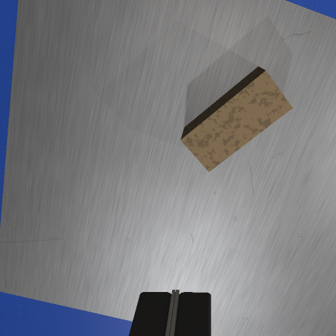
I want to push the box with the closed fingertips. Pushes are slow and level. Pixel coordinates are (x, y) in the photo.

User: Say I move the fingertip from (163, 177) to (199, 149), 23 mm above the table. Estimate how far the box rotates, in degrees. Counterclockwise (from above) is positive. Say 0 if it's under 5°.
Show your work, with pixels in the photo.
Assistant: In the photo, it goes mostly right.
The center of mass is at (233, 118).
The push's line passes through the center of mass.
Pushing right, through the center of mass, slides it with almost no turn.
Answer: 0
